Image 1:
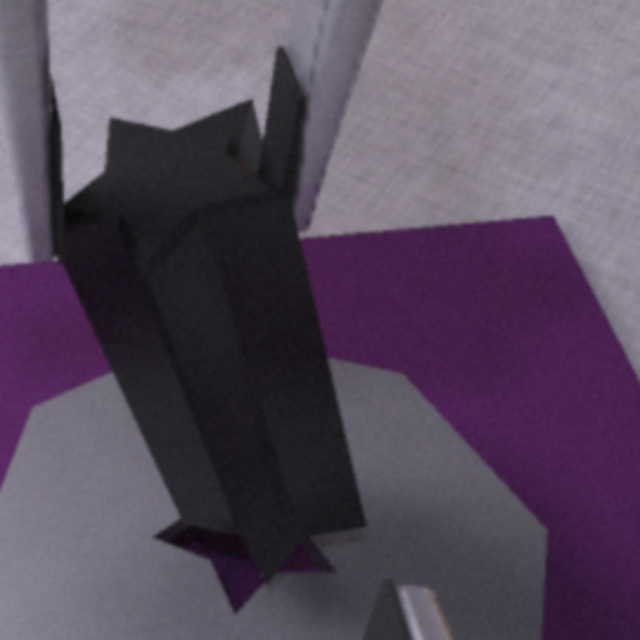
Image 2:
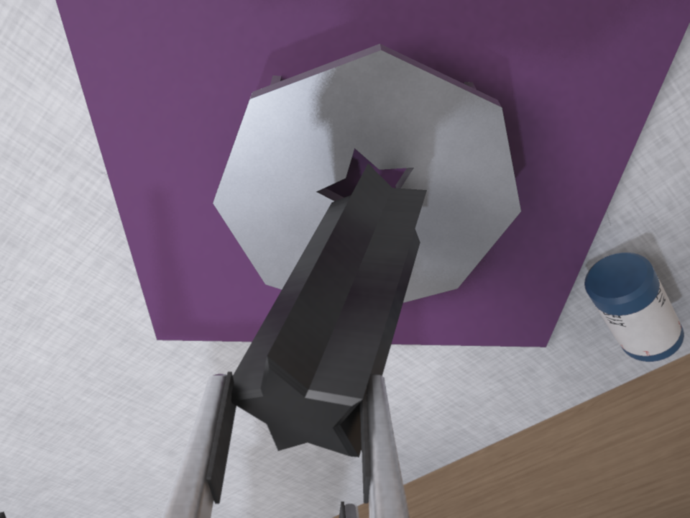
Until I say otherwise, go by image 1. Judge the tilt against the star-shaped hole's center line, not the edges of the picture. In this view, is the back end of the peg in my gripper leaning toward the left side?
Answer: Yes
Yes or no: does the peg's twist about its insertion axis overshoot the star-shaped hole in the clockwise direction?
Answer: No
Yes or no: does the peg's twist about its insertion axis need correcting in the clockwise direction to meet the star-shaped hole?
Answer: Yes
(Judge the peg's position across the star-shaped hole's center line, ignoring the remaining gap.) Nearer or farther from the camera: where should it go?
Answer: nearer
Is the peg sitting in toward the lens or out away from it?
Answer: out
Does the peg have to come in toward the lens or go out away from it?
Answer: in
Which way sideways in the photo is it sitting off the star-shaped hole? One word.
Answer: right
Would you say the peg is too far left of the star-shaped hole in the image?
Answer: No
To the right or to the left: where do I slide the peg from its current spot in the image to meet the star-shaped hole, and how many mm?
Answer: To the left, 4 mm
